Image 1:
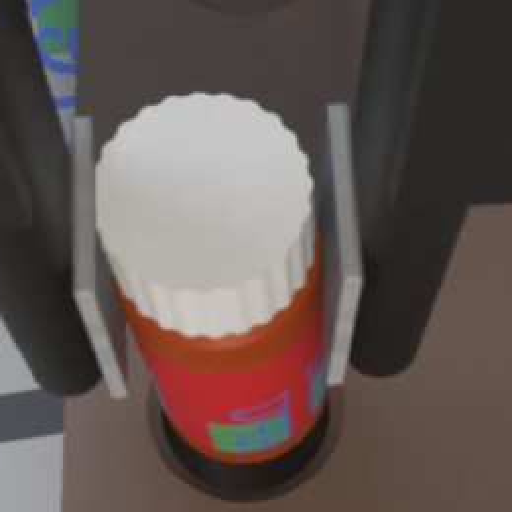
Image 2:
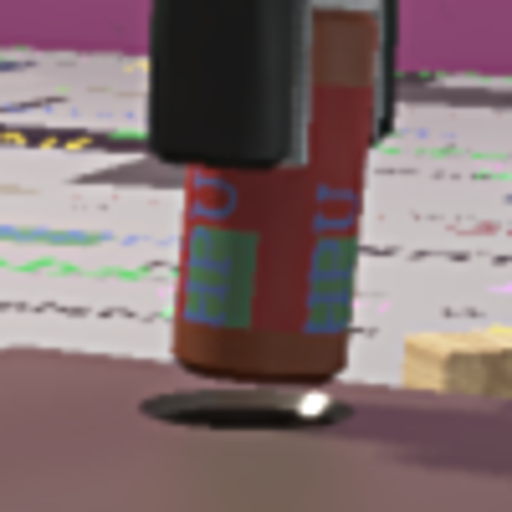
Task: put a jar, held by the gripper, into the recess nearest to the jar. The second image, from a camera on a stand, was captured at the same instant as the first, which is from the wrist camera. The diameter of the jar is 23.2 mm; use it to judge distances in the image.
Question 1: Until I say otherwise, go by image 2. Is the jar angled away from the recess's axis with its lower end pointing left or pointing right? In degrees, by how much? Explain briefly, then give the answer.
Lower end at (257, 374)
20 mm back along its center line: (271, 222)
If it were straight, that would be at (262, 222)
The difference has a component of 9.4 px right
At about 7.72 px/mm, that's 9.4 / 7.72 = 1.2 mm
Its rear end leans asin(1.2 / 20) = 3° that way, so its lower end points left
Answer: Left, 3 deg
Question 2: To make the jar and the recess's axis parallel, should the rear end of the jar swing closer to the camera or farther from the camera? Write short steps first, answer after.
If it were straight, the jar would be seen about 80° from end-on
It's seen about 82° from end-on
Its rear end leans 82 - 80 = 2° farther from the camera, so its lower end points closer to the camera
Answer: Closer
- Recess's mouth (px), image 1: (245, 405)
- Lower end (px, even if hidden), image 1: (245, 387)
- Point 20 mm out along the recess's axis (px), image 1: (244, 363)
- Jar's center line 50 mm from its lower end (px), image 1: (211, 236)
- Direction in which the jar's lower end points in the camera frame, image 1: [0.02, 0.33, 0.94]
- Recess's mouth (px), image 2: (247, 409)
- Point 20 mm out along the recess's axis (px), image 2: (252, 257)
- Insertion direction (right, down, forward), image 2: [-0.04, 1.00, 0.06]
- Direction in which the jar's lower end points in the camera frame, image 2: [-0.10, 1.00, 0.02]
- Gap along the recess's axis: 4.7 mm
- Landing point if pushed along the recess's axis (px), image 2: (256, 410)
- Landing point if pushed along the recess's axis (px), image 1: (245, 396)
